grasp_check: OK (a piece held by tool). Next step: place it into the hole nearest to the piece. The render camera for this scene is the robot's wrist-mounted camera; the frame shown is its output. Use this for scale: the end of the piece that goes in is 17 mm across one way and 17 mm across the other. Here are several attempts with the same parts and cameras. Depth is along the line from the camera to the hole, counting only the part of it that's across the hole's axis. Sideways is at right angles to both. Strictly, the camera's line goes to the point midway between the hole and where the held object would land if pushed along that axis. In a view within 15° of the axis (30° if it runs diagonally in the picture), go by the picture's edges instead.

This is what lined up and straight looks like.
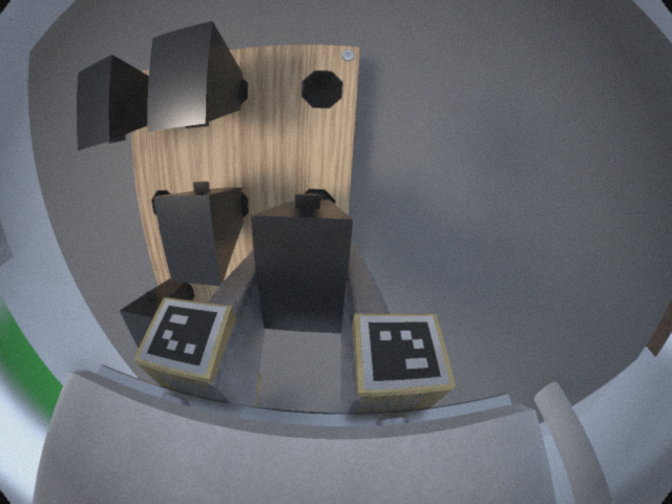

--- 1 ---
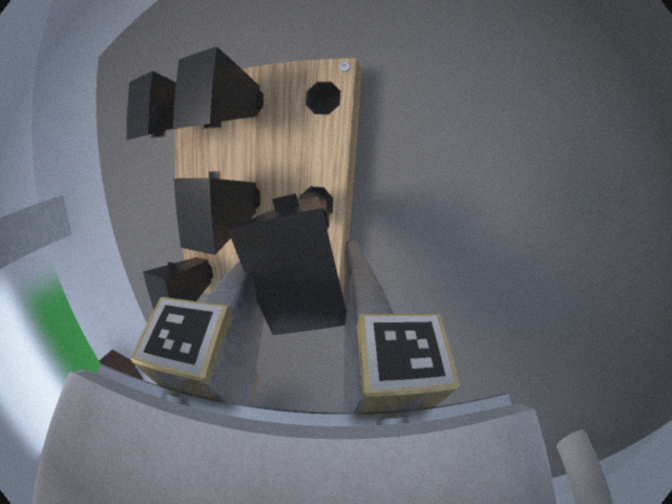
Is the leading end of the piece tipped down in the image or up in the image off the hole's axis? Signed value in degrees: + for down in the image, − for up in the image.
-12
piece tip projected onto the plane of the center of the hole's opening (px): [320, 202]
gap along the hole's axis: 15 mm

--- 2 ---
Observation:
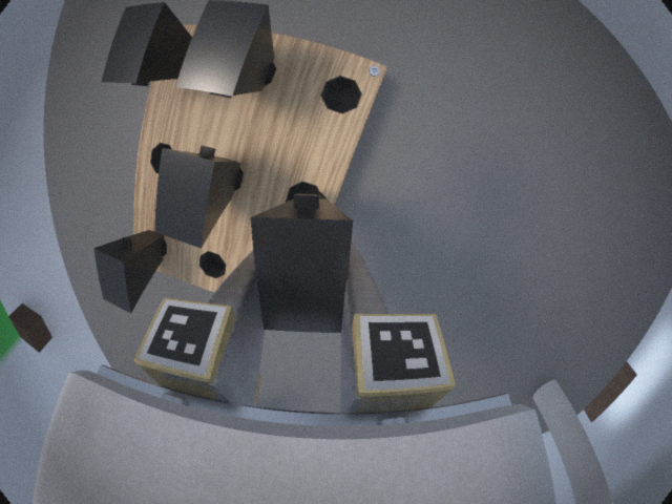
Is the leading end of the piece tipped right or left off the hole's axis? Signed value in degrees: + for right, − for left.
-2
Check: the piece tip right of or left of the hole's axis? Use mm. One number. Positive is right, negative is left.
6
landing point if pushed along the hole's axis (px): [314, 202]
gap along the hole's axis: 11 mm

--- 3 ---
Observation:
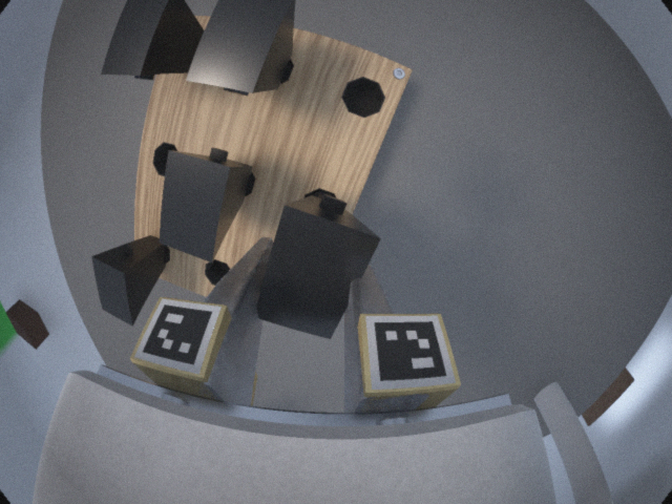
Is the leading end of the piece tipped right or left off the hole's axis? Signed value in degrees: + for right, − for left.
0
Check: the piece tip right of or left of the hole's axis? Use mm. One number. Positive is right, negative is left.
0
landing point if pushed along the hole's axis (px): [321, 208]
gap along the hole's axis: 1 mm

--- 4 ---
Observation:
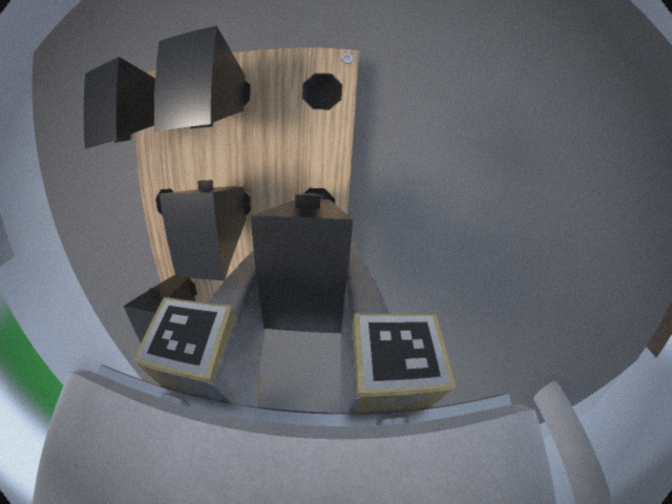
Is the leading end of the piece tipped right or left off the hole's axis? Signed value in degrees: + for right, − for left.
0
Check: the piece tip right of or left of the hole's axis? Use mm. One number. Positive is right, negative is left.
0
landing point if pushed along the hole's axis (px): [316, 205]
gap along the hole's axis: 6 mm

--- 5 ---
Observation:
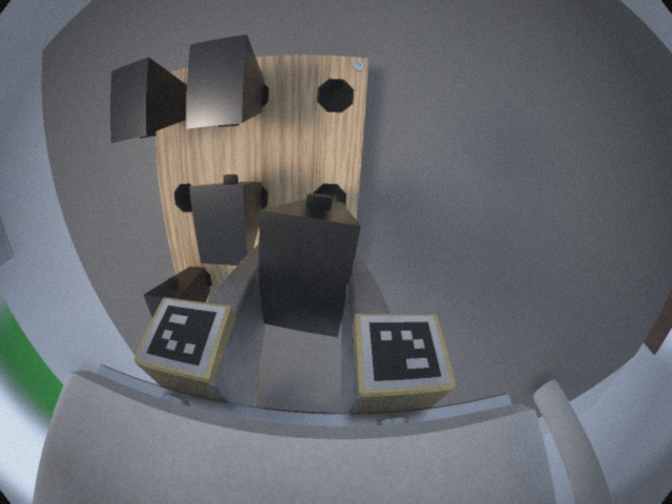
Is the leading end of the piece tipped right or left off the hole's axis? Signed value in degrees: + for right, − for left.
5
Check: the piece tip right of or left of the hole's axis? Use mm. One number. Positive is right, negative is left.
0
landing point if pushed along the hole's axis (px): [329, 199]
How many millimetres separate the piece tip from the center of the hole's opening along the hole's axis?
Can't tell exactly from nearly end-on: about 14 to 30 mm. A look from the side would settle it.

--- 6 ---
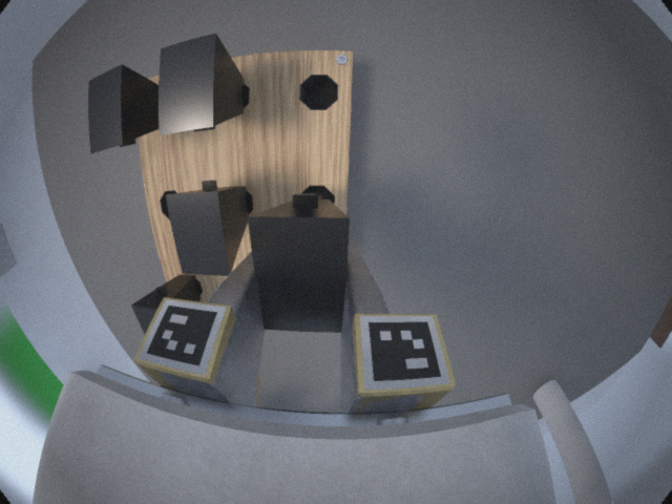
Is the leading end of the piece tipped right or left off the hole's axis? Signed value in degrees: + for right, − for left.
0
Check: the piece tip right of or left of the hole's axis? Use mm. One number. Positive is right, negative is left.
0
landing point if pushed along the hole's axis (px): [317, 202]
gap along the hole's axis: 11 mm

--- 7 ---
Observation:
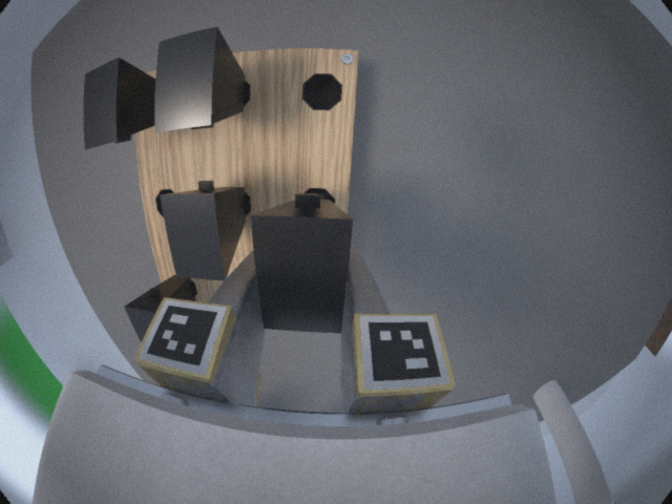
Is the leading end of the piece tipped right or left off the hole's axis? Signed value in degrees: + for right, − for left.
0
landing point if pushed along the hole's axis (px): [316, 205]
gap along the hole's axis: 7 mm
